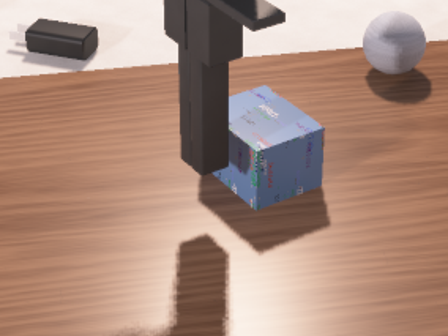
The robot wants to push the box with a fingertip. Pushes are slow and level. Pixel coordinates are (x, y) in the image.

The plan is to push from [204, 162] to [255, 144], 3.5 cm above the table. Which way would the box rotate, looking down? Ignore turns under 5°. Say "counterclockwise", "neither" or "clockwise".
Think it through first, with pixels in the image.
In the image, it goes mostly right.
The center of mass is at [260, 145]. Projected to the push's height, it's at [261, 125].
The push's line passes below the center of mass.
Pushing right, below the center of mass, turns it counterclockwise.
Answer: counterclockwise
